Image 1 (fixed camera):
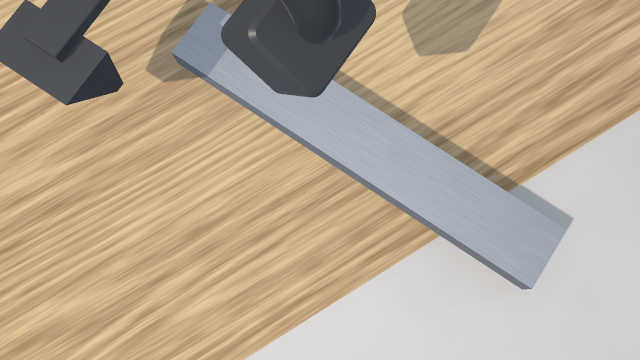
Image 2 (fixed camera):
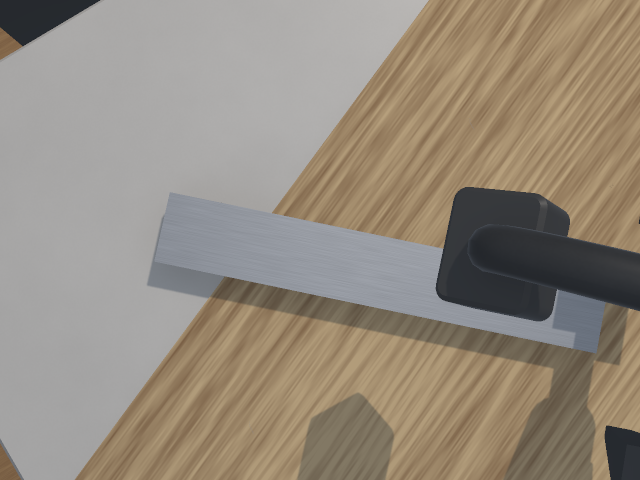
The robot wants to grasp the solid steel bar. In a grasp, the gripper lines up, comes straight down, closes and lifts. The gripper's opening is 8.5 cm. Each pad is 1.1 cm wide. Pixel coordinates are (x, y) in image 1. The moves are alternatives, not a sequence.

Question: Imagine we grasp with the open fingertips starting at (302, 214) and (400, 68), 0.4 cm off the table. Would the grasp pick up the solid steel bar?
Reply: Yes

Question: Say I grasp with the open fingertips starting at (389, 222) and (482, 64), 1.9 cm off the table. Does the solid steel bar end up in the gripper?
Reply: No

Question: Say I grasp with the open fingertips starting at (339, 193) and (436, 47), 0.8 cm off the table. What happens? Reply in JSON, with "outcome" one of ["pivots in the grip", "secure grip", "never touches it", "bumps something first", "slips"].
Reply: {"outcome": "secure grip"}

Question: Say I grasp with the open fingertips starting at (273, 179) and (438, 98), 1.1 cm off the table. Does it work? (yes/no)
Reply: no
